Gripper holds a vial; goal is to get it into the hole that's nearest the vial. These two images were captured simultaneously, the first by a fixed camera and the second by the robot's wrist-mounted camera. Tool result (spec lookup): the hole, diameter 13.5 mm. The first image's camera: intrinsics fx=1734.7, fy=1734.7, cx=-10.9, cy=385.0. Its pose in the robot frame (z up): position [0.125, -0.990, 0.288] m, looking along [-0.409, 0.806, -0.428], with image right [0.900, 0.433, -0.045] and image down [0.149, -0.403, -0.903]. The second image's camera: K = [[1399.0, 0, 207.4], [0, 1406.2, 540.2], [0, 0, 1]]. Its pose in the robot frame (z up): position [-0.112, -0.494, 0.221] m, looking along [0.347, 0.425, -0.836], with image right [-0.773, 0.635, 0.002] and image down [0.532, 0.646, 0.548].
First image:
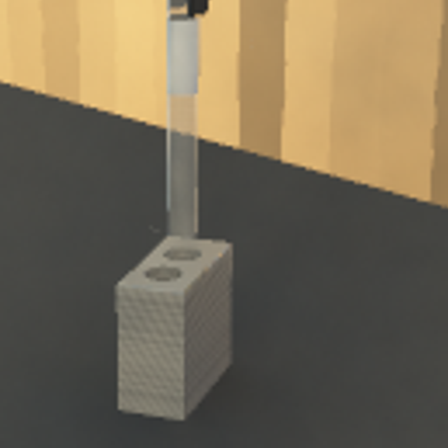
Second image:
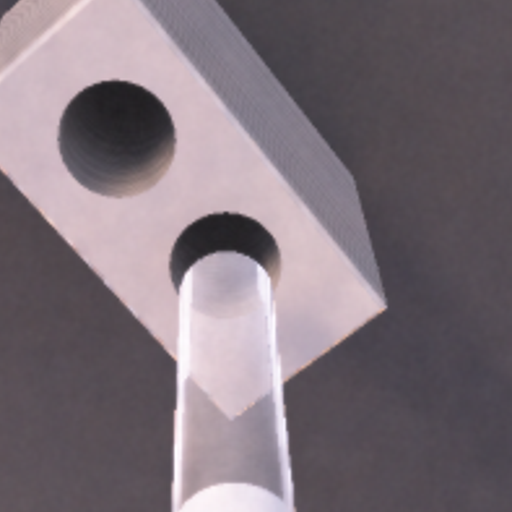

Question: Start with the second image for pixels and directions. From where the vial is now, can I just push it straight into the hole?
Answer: Yes. It's lined up and straight, so guide it straight in.

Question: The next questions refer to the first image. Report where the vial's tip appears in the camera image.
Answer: [182, 233]

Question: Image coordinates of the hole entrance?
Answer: [182, 254]

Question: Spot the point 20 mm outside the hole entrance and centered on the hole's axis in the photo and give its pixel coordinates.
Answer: [182, 201]

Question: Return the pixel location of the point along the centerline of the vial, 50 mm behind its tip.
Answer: [182, 96]

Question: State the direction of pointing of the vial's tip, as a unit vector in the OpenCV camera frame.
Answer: [0.05, 0.90, 0.43]

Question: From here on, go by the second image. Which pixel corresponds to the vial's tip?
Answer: [226, 292]

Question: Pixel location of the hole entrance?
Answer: [225, 266]

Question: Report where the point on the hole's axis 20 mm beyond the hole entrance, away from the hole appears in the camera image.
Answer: [227, 338]

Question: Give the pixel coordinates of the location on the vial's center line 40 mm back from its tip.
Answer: [232, 468]

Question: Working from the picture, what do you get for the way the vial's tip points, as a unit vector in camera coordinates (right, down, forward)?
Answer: [0.00, -0.55, 0.84]

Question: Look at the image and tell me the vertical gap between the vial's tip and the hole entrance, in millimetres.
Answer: 8 mm

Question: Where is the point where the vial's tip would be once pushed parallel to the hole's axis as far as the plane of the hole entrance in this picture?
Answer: [225, 265]

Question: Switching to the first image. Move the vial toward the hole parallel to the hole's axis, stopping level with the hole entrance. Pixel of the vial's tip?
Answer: [182, 254]
